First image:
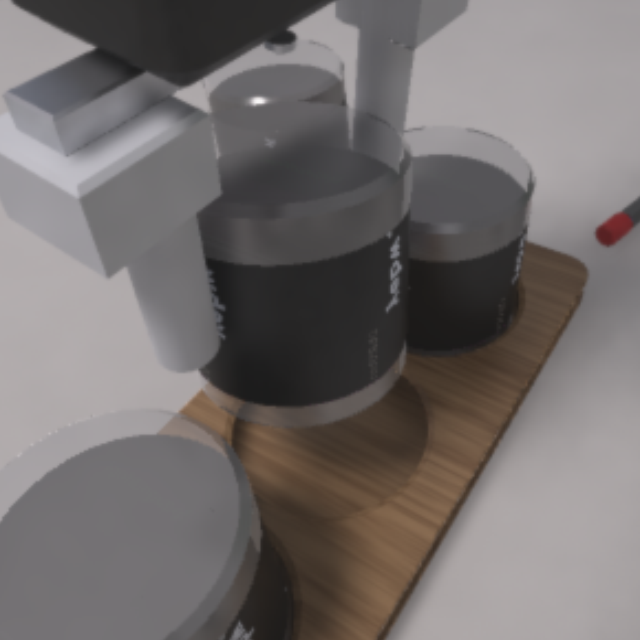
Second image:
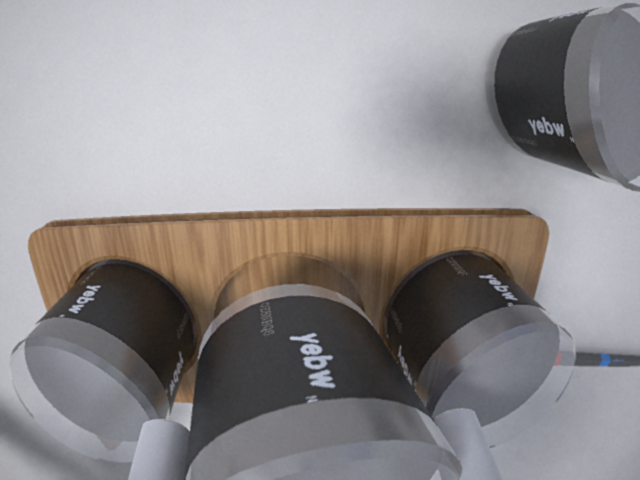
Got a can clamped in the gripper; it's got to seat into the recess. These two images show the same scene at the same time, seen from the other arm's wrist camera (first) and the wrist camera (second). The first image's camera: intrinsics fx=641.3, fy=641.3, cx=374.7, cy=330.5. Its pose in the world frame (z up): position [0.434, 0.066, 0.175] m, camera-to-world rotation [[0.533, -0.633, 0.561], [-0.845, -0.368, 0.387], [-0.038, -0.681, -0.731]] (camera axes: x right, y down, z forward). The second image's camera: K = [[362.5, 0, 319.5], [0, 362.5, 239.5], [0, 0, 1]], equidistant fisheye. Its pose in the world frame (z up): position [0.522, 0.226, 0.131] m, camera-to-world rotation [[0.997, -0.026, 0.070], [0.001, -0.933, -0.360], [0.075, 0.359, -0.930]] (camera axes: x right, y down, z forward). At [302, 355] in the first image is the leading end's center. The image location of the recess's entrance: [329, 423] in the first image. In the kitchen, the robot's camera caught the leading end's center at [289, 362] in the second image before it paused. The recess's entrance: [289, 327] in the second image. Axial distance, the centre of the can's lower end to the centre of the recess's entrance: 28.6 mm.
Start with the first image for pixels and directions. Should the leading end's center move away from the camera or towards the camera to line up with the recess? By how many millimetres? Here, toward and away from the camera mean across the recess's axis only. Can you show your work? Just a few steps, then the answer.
The first image: leading end at [302, 355], recess at [329, 423]
The second image: leading end at [289, 362], recess at [289, 327]
Let g be the gap along the axis, d the offset away from the first image's camera, and s the offset to the right in the first image
s ≈ -4.3 mm
In the first image it looks 19.9 mm out along the axis: 0.58 g + 0.82 d + 0.02 s = 19.9
In the second image it looks 11.3 mm out along the axis: 0.57 g - 0.59 d + 0.57 s = 11.3
Solving: g = 28.5 mm, d = 4.2 mm
Answer: 4.2 mm towards

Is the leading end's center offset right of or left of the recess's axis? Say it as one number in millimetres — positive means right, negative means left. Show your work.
Leading end at [302, 355], recess at [329, 423]
Gap along the axis ≈ 28.6 mm
Pushed straight in, it lands at [313, 415]
Its miss has a component of 14.1 px left
Scale that way ≈ 3.26 px/mm
Offset = 14.1 / 3.26 = 4.3 mm
Answer: -4.3

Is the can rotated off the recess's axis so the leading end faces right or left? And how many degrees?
3° left

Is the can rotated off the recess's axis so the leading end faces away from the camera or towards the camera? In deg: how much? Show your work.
If it were straight, the can would be seen about 42° from end-on
It's seen about 49° from end-on
Its back end leans 49 - 42 = 7° away from the camera, so its leading end points towards the camera
Answer: 7° towards

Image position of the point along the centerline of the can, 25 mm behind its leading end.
[294, 281]

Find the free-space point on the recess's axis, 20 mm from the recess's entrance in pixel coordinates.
[323, 383]

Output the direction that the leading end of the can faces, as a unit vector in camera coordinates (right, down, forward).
[0.01, 0.77, 0.63]

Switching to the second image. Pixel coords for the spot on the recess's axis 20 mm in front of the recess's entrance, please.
[289, 359]

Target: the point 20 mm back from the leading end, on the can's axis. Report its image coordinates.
[299, 404]

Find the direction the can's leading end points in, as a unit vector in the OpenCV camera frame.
[-0.20, -0.31, 0.93]

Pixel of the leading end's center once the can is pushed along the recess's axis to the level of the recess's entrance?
[289, 314]
